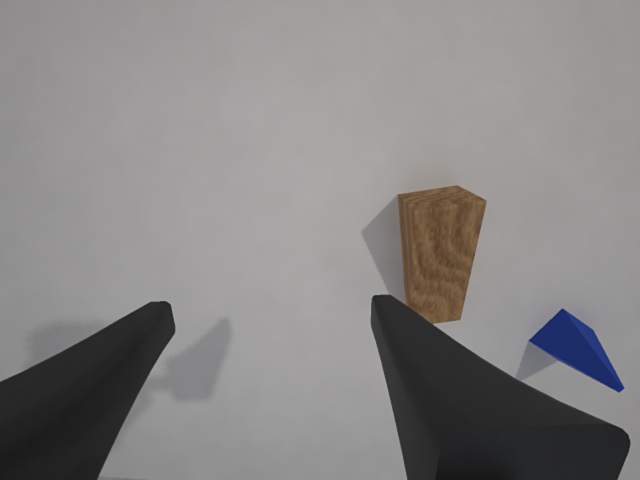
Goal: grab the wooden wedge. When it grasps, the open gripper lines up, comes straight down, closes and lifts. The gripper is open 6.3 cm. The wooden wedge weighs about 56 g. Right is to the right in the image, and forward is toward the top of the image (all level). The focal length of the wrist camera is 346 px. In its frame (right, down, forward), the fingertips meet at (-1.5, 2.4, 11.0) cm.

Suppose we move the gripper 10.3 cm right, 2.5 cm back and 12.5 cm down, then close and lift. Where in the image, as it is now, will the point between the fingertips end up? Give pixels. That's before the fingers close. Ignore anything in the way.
(443, 243)

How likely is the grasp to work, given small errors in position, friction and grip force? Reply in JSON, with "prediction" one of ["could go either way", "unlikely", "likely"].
{"prediction": "likely"}
